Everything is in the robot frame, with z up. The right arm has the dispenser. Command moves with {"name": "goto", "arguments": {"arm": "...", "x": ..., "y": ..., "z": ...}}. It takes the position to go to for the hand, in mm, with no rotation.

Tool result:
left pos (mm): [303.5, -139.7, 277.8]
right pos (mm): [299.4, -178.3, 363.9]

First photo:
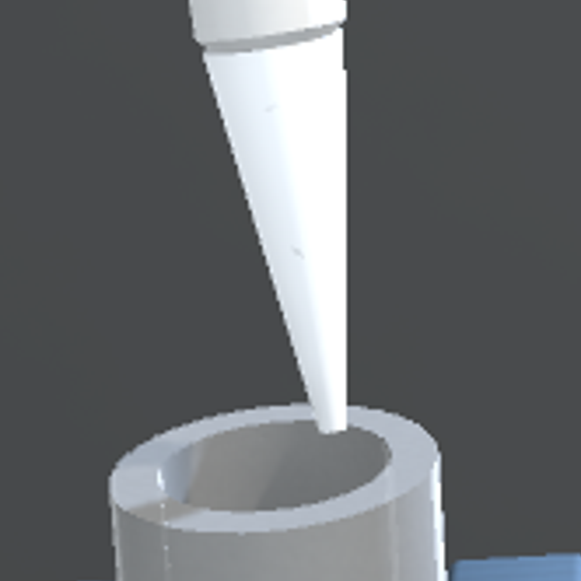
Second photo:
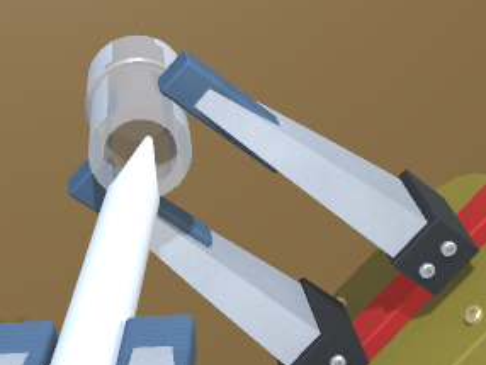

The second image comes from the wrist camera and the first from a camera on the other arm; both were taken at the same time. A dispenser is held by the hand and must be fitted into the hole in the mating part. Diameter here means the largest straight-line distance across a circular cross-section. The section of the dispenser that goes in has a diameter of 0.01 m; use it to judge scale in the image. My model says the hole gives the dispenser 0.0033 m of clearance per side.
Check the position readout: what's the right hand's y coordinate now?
-178.3 mm
